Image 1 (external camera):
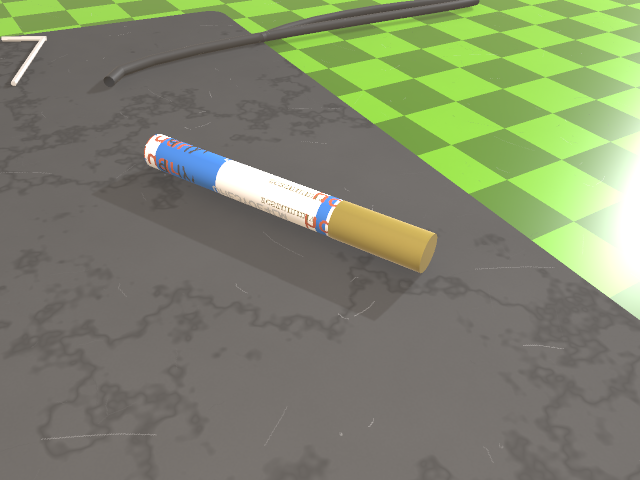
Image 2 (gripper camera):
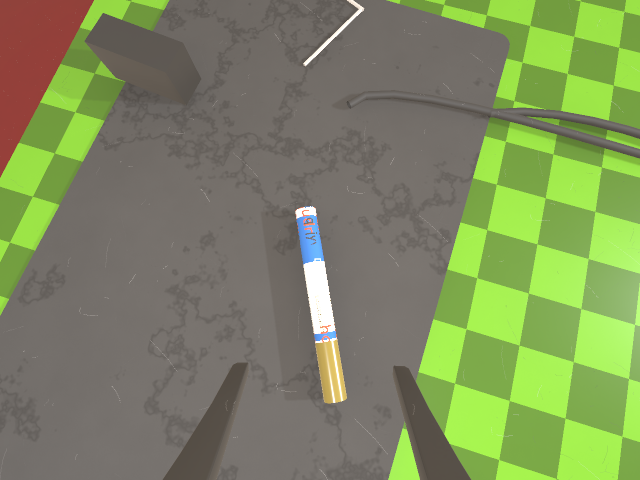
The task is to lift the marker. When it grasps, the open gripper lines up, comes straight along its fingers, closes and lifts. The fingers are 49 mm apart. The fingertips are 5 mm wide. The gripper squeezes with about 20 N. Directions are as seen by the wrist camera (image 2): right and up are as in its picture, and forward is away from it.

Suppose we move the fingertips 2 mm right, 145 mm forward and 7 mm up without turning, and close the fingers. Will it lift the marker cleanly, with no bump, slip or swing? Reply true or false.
true

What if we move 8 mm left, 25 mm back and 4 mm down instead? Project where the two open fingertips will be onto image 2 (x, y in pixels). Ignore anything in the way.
(201, 416) and (383, 420)

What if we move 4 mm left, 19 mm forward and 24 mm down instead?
(248, 409) and (373, 411)

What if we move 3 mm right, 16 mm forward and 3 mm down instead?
(264, 359) and (391, 362)

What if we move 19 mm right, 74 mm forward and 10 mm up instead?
(311, 301) and (400, 302)

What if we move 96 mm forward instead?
(280, 310) and (360, 312)

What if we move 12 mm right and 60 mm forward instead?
(296, 324) and (392, 326)

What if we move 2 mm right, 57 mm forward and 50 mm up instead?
(276, 227) and (373, 228)
